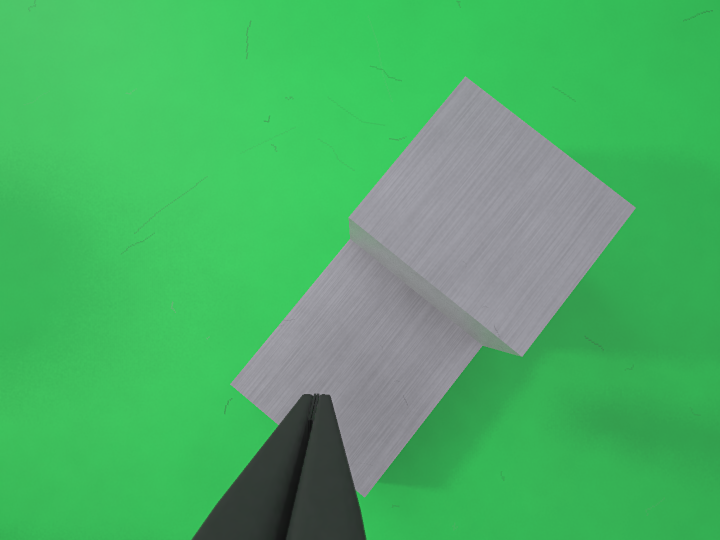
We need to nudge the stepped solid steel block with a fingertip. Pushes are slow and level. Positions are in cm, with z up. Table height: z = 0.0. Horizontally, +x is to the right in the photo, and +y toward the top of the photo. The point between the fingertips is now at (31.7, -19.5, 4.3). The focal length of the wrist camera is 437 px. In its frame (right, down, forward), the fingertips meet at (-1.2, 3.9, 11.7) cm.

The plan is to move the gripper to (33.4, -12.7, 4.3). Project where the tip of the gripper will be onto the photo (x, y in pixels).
(382, 170)

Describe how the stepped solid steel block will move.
It slides, and turns clockwise by about 25° (seen from above).
